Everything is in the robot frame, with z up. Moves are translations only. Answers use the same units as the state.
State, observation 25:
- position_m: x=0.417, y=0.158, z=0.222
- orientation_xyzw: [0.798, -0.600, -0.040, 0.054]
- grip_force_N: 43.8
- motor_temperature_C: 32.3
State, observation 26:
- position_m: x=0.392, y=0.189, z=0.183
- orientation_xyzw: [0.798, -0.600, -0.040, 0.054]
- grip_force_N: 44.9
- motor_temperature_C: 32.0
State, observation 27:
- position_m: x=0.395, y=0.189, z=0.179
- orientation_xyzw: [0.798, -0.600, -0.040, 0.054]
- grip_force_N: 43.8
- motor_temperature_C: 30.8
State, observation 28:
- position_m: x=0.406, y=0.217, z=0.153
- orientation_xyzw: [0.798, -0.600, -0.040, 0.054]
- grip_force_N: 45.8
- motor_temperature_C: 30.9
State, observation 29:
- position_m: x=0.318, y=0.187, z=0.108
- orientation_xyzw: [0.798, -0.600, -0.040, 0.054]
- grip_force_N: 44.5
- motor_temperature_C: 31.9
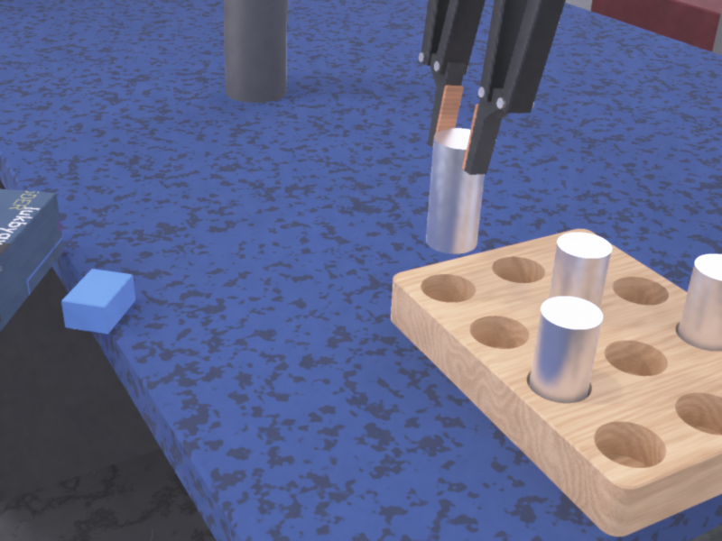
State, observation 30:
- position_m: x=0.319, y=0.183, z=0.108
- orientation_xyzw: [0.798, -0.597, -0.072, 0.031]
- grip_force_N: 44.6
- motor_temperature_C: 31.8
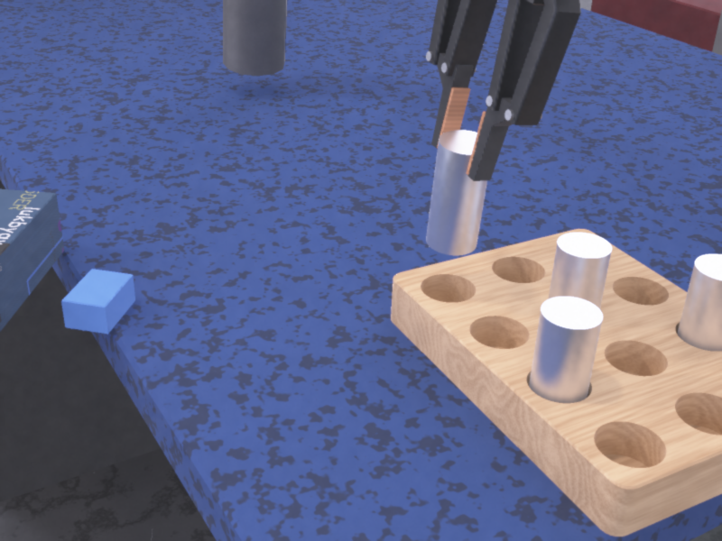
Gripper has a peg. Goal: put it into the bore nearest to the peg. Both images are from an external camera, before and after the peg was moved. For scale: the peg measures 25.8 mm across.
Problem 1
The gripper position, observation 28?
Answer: x=0.406, y=0.217, z=0.153
